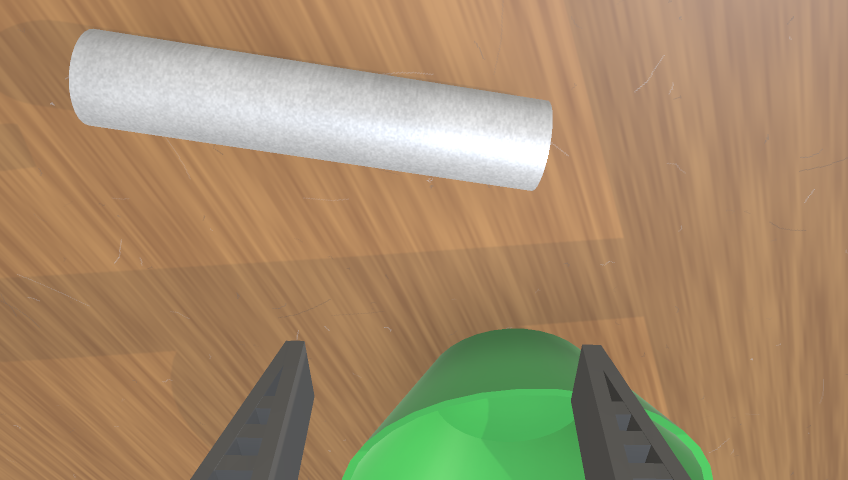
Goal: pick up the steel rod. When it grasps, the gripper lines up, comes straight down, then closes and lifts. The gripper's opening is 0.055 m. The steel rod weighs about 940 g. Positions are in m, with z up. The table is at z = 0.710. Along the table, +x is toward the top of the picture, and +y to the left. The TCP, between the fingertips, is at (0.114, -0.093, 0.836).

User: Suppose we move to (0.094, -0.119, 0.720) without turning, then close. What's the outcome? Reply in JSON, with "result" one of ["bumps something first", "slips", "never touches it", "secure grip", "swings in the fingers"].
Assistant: {"result": "bumps something first"}
